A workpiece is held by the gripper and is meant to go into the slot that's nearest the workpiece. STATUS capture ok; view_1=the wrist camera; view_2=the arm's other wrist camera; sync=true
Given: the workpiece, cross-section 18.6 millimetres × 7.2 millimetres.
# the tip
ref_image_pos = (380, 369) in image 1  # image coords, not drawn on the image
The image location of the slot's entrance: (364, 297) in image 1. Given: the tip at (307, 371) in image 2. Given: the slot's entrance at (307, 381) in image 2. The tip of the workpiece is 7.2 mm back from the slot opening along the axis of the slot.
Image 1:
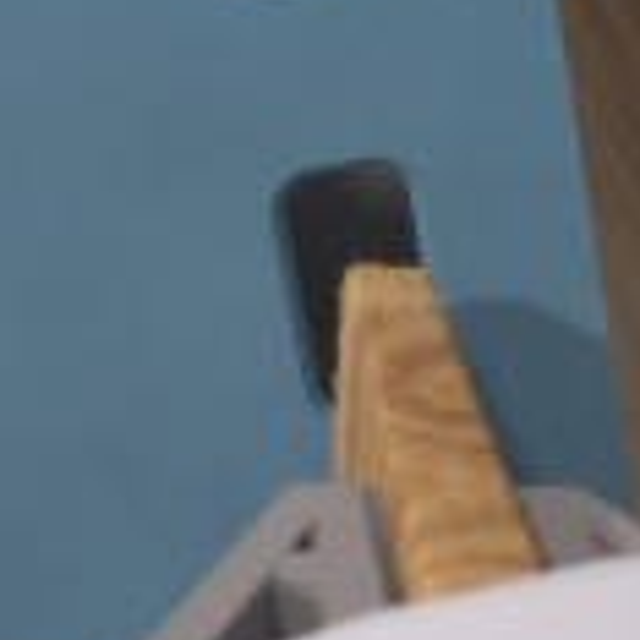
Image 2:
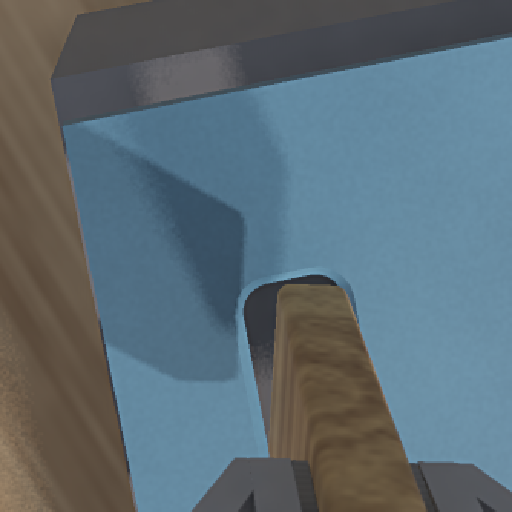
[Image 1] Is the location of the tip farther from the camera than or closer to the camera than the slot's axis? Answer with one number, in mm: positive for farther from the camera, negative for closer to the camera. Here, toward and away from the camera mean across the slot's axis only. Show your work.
Image 1: tip at (380, 369), slot at (364, 297)
Image 2: tip at (307, 371), slot at (307, 381)
Let g be the gap along the axis, d the offset away from image 1's camera, and s the offset to the right in image 1
s ≈ 0.0 mm
In image 1 it looks 6.2 mm out along the axis: 0.33 g + 0.94 d = 6.2
In image 2 it looks -1.0 mm out along the axis: 0.38 g - 0.92 d - 0.06 s = -1.0
Solving: g = 7.2 mm, d = 4.1 mm
Answer: 4.1
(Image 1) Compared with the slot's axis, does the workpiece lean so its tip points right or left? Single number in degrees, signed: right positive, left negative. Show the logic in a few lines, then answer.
Tip at (380, 369)
30 mm back along its center line: (421, 524)
If it were straight, that would be at (414, 525)
The difference has a component of 7.0 px right
At about 14.81 px/mm, that's 7.0 / 14.81 = 0.5 mm
Its tail end leans asin(0.5 / 30) = 1° that way, so its tip points left
Answer: -1
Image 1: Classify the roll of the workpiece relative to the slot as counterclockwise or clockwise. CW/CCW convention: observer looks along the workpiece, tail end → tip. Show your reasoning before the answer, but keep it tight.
Across its tip, its midline runs from (344, 368) to (416, 370)
Matched to the slot, that would run from (345, 376) to (415, 362)
So it's rolled about 14° clockwise
Answer: clockwise
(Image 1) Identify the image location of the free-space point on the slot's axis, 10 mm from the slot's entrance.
(373, 337)
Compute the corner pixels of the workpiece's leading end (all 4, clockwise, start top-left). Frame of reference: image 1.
(350, 270), (423, 272), (408, 464), (338, 463)
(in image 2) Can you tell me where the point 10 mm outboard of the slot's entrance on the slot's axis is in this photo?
(318, 419)
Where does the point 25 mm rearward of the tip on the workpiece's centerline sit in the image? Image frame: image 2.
(334, 483)
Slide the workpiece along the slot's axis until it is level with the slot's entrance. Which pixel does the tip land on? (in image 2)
(300, 346)
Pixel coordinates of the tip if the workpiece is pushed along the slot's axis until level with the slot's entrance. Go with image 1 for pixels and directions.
(374, 340)
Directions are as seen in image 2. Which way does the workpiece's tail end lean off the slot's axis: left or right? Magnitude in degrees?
left, 1°
